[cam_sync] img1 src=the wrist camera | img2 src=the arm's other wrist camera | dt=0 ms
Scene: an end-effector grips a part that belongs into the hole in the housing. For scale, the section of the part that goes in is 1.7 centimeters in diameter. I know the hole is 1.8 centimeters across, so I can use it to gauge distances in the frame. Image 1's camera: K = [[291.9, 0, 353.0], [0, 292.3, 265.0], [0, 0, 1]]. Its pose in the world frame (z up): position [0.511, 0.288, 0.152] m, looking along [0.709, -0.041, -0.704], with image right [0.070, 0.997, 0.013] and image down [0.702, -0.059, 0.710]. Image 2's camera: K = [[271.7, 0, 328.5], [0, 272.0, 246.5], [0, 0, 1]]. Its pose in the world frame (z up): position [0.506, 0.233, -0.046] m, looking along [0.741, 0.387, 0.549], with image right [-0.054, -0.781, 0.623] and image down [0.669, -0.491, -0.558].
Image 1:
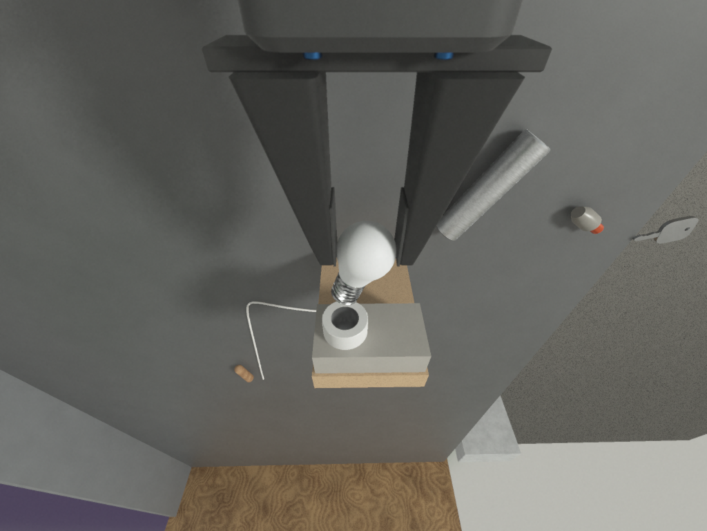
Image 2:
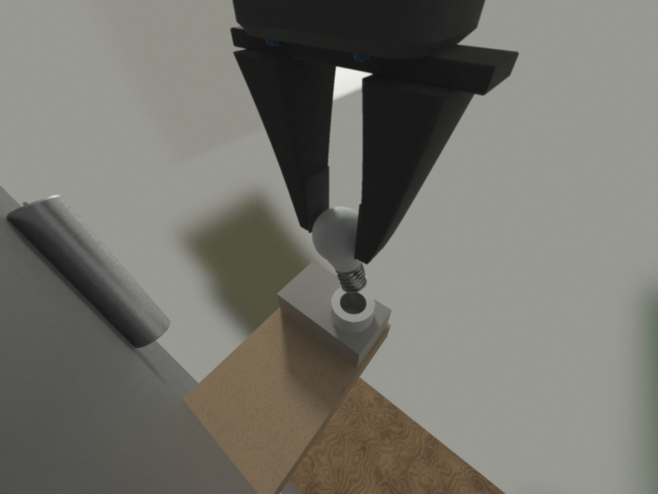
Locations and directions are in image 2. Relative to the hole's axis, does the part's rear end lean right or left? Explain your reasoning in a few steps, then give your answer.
Leading end at (354, 284)
50 mm back along its center line: (333, 212)
If it were straight, that would be at (360, 221)
The difference has a component of 28.8 px left
At about 2.01 px/mm, that's 28.8 / 2.01 = 14.3 mm
Its rear end leans asin(14.3 / 50) = 17° that way, so its leading end points right
Final answer: left
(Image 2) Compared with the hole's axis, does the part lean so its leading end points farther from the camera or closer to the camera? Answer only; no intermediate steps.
closer
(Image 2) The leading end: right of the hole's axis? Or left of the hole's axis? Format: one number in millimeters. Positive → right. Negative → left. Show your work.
Leading end at (354, 284), hole at (353, 302)
Gap along the axis ≈ 22.1 mm
Pushed straight in, it lands at (351, 304)
Its miss has a component of 1.1 px left
Scale that way ≈ 1.5 px/mm
Offset = 1.1 / 1.5 = 0.7 mm
Final answer: -0.7
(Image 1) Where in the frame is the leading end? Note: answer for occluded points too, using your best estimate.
(344, 294)
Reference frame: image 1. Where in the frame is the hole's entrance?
(345, 317)
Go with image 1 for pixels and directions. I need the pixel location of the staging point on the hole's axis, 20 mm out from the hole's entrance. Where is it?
(344, 298)
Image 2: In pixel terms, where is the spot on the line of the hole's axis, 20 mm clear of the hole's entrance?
(355, 284)
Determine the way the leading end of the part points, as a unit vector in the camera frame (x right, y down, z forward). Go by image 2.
[0.26, 0.81, 0.53]
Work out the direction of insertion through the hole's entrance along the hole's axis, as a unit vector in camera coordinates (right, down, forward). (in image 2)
[0.00, 0.70, 0.71]
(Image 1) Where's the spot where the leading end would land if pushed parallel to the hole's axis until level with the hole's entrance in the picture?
(345, 316)
